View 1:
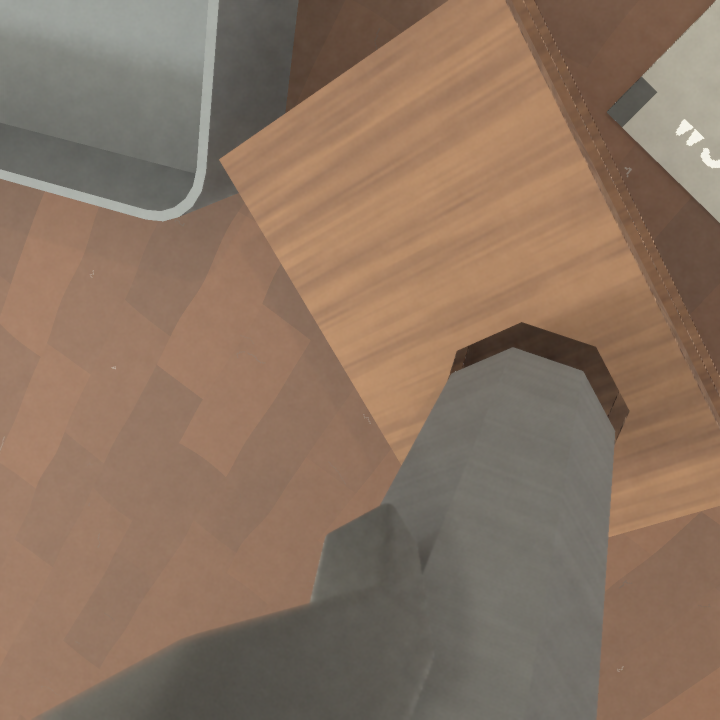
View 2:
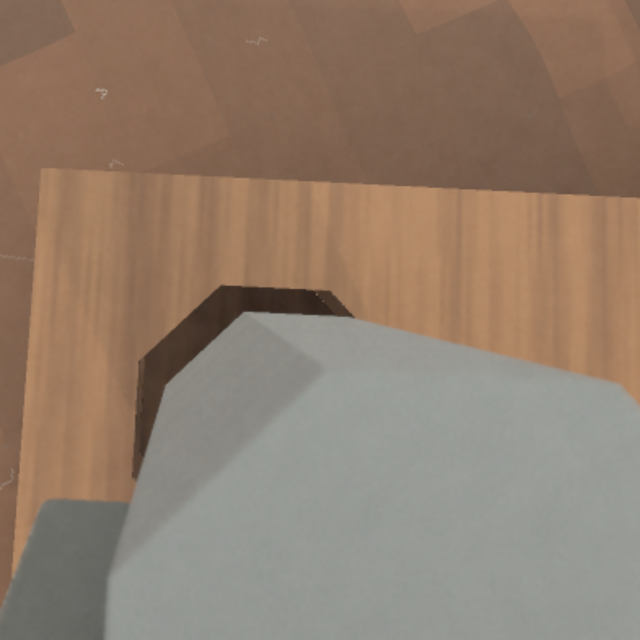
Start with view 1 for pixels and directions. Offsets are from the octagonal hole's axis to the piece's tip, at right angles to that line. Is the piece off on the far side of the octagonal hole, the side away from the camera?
No
